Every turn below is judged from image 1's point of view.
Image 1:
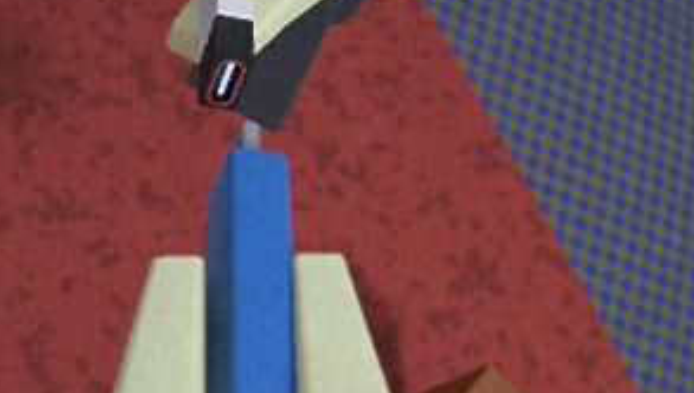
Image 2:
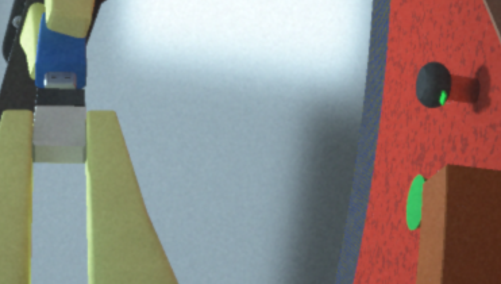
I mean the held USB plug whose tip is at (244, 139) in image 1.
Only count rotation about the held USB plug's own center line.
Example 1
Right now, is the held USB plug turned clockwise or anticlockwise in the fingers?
clockwise
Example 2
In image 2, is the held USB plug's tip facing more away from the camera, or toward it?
toward
